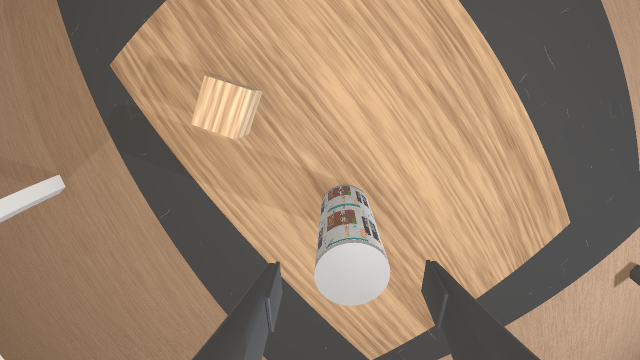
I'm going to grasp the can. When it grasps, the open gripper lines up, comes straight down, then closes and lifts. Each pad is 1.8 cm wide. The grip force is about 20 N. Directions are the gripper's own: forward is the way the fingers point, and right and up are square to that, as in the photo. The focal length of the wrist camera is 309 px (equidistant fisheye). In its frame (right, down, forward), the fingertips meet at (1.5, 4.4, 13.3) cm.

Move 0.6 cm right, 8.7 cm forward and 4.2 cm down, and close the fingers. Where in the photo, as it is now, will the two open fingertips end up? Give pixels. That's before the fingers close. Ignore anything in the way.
(309, 260) and (394, 259)

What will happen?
It's held firmly, and lifts cleanly.
